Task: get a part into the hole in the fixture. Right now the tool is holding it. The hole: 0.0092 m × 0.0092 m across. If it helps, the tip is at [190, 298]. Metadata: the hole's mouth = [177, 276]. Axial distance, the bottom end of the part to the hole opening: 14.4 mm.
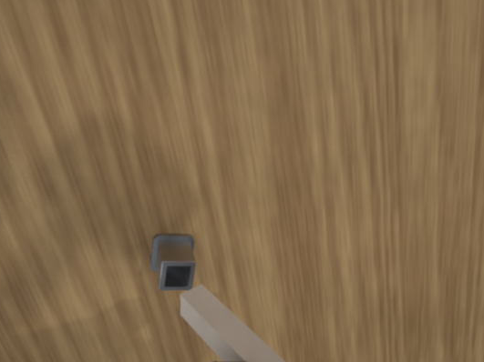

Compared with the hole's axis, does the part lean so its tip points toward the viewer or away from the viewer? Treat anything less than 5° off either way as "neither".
toward
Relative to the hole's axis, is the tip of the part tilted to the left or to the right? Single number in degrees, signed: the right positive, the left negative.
-24
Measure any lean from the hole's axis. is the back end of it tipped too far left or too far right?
right
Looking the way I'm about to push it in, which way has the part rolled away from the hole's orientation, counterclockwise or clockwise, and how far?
Counterclockwise, 9°.
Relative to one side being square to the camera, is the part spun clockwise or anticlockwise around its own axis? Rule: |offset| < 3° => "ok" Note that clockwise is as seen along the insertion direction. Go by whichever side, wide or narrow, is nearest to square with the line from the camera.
clockwise
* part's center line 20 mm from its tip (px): [227, 336]
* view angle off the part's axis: 52°
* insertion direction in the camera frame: [-0.21, -0.34, 0.92]
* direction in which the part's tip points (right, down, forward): [-0.60, -0.34, 0.72]
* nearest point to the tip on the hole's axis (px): [183, 301]
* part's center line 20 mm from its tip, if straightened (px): [201, 341]
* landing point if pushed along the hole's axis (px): [184, 274]
